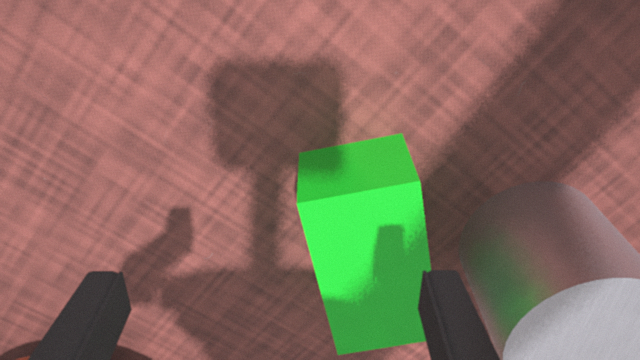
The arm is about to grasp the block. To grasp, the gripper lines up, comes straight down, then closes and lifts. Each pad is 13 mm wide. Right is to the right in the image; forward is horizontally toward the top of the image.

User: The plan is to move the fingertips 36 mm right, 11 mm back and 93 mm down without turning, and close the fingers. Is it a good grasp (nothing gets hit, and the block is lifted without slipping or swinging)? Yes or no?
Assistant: Yes

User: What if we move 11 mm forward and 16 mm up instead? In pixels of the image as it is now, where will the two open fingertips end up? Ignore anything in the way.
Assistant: (95, 304) and (438, 302)

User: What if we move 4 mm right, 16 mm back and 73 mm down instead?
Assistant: (201, 198) and (391, 197)

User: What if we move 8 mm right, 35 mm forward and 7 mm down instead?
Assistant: (144, 160) and (462, 160)

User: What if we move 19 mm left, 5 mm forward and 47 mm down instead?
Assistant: (111, 184) and (338, 184)

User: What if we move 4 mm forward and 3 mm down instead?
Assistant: (129, 270) and (420, 269)

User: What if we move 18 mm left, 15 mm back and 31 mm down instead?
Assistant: (111, 261) and (345, 260)
